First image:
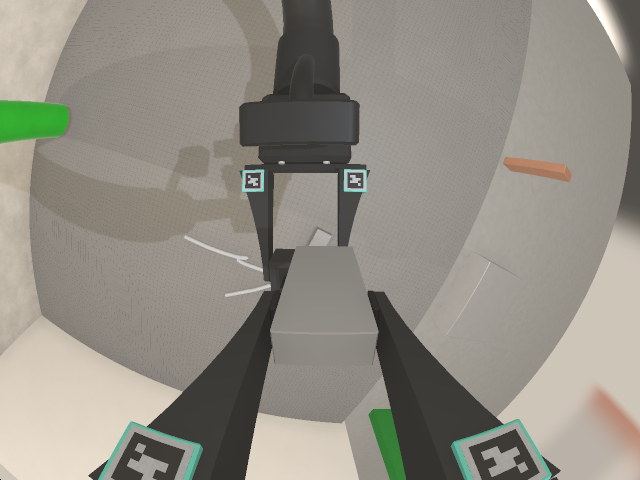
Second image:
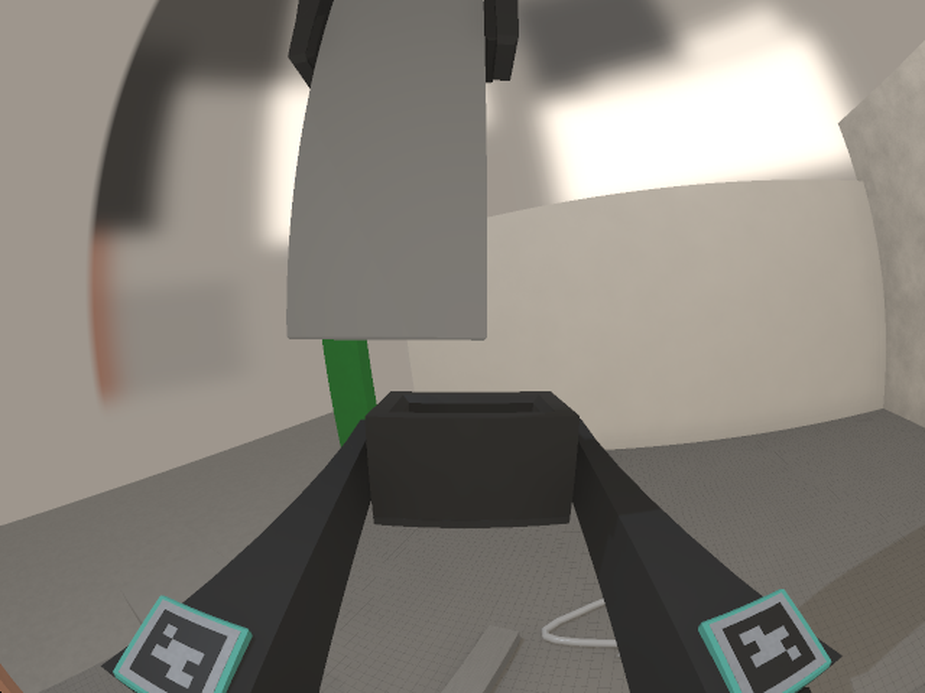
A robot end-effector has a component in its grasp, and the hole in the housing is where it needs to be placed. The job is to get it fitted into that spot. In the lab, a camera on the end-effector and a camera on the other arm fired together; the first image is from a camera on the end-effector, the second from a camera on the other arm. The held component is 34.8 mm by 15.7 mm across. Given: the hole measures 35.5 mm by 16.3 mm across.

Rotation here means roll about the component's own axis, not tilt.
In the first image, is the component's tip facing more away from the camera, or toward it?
Away
